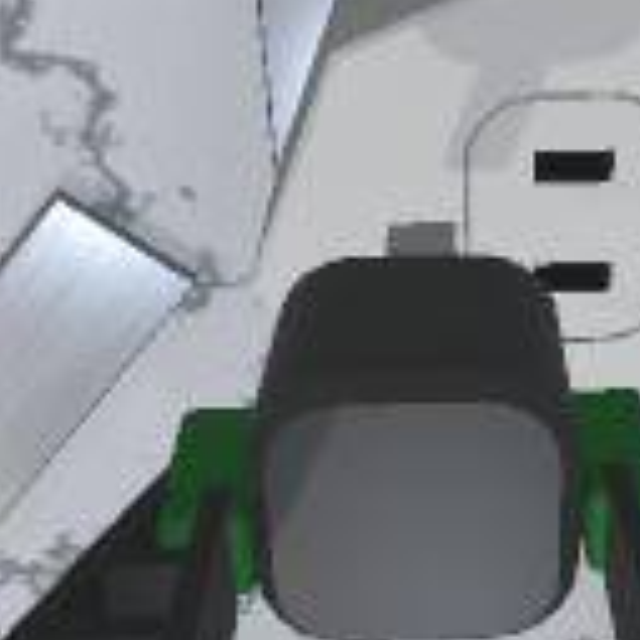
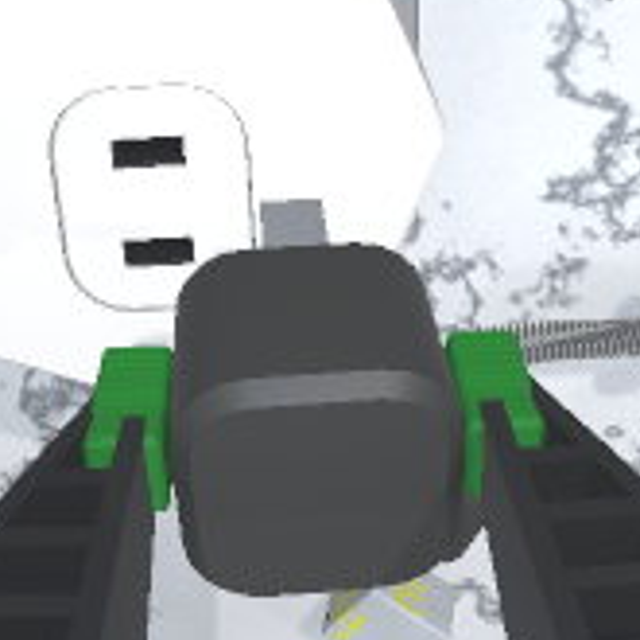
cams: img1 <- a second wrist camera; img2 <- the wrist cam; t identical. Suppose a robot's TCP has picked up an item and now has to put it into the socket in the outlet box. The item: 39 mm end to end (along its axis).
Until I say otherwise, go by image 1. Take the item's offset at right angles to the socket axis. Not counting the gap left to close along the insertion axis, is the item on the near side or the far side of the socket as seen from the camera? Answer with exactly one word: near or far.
near
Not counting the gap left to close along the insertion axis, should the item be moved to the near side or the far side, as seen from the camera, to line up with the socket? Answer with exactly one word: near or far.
far
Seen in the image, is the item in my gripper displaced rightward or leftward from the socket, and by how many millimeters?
Leftward, 16 mm
